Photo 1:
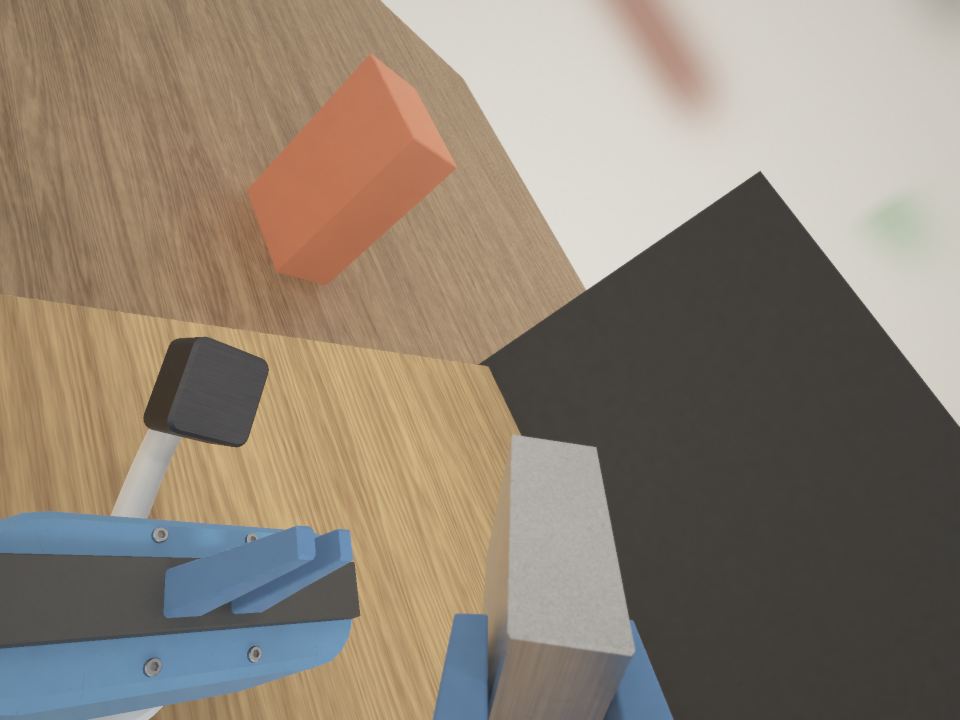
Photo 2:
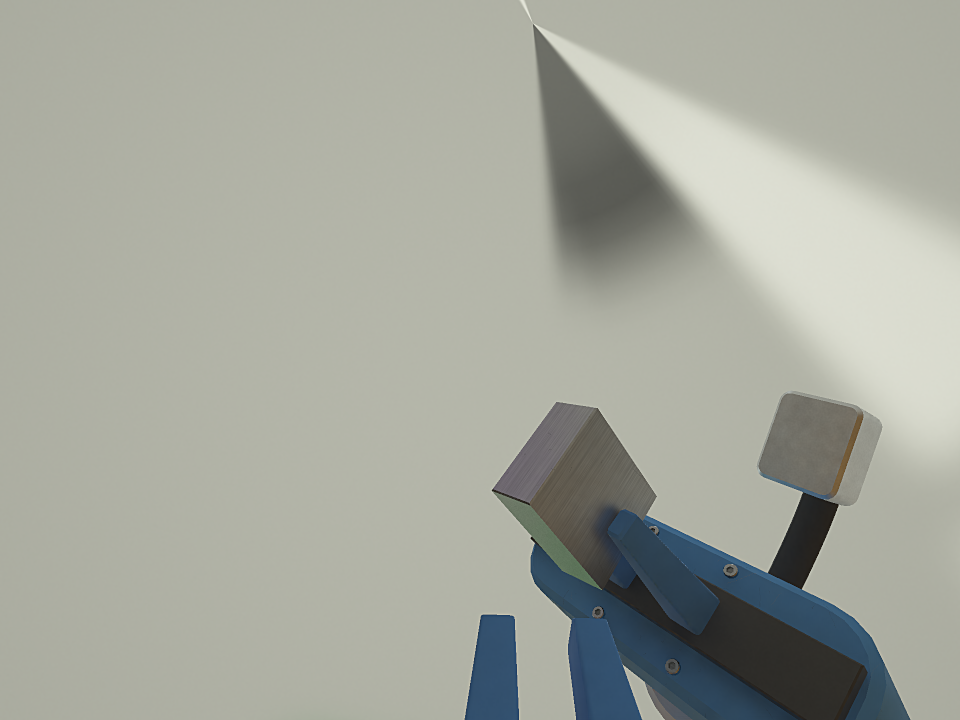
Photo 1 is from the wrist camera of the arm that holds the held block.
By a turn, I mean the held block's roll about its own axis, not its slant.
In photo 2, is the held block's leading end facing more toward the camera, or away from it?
Toward
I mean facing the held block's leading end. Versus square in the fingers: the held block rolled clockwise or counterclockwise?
Counterclockwise
